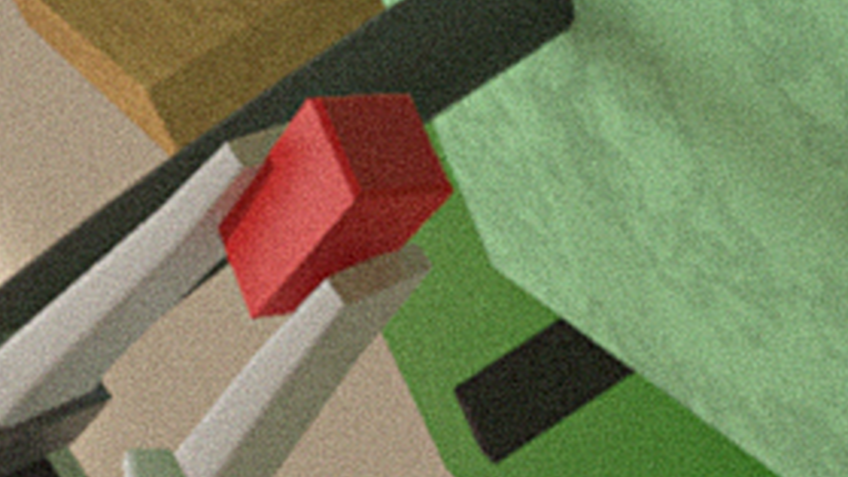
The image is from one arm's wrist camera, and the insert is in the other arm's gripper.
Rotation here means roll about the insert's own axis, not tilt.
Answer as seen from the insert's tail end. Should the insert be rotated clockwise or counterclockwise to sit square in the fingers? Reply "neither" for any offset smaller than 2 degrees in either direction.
clockwise
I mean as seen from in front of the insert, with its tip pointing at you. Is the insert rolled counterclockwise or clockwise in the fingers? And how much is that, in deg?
clockwise, 17 degrees
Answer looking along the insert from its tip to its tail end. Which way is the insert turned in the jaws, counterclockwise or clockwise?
clockwise
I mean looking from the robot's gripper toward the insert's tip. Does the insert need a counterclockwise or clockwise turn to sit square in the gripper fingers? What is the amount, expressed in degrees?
clockwise, 17 degrees
